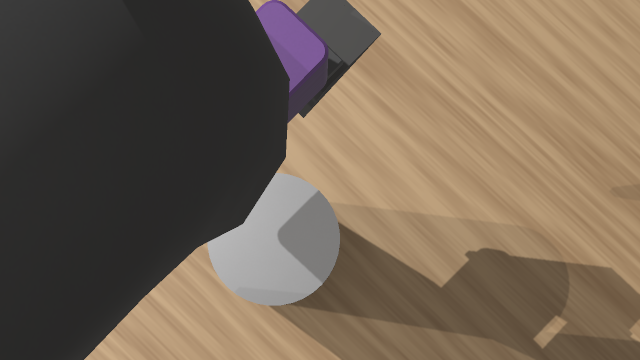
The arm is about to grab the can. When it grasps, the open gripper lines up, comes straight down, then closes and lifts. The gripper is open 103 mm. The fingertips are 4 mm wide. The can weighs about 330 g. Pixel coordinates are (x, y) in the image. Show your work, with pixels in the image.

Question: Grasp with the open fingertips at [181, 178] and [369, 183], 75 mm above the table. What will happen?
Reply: Way in: clear.
The fingers overlap it by 47 mm from their tips.
They meet a corner or a slope.
That's too steep for friction to hold.
Answer: It slips out as the fingers close.
